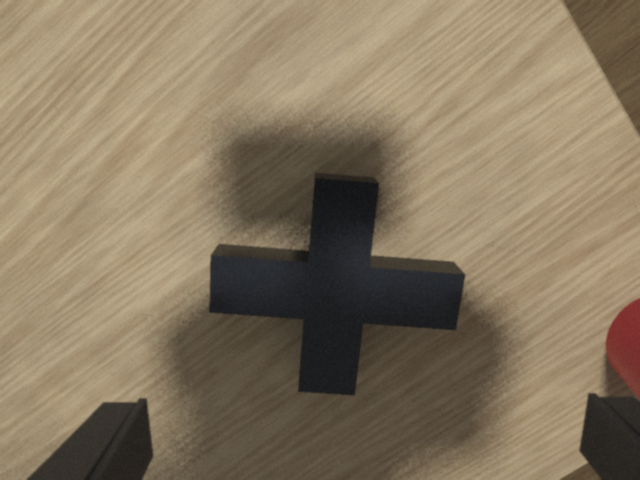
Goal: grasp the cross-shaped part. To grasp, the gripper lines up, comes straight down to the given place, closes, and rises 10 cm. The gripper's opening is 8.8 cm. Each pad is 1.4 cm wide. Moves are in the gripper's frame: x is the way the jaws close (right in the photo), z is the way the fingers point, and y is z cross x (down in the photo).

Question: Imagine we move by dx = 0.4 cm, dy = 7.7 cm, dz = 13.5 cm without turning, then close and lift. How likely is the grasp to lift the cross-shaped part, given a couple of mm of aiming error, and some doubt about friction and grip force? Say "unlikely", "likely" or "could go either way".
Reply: could go either way

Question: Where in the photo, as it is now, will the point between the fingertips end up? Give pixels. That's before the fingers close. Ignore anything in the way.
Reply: (345, 388)

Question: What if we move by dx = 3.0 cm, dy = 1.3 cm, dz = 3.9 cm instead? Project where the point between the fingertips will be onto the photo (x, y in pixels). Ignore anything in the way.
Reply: (455, 378)

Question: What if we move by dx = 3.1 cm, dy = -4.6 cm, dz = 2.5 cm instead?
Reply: (495, 180)

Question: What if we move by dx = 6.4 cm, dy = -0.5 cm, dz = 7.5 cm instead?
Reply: (526, 276)

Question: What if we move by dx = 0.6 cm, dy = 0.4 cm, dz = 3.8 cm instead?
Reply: (375, 350)
